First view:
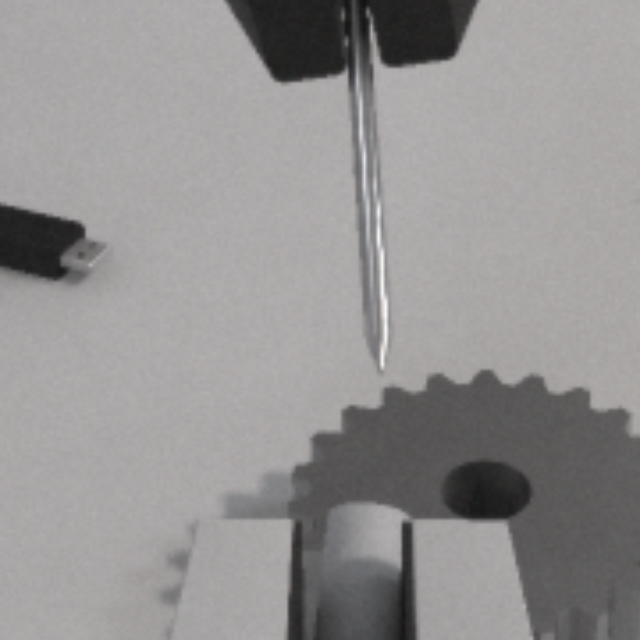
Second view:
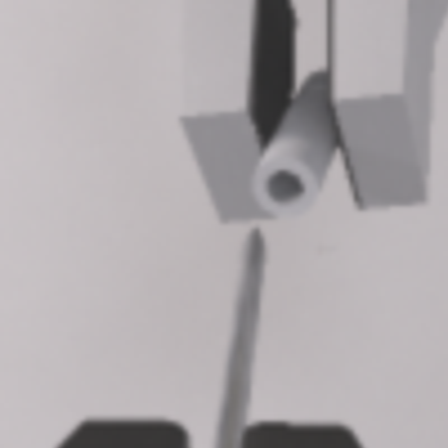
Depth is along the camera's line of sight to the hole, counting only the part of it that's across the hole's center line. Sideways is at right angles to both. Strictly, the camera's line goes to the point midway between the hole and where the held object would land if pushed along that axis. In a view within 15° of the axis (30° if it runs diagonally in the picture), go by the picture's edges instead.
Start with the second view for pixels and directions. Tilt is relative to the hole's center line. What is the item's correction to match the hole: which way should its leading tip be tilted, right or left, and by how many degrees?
Right, 10.0 degrees
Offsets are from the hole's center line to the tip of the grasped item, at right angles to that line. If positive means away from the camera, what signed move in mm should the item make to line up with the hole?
+1.9 mm
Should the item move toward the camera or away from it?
away
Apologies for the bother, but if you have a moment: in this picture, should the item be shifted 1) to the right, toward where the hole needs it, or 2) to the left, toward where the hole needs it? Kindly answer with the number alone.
1
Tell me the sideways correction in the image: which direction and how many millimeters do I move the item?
Right, 0.9 mm
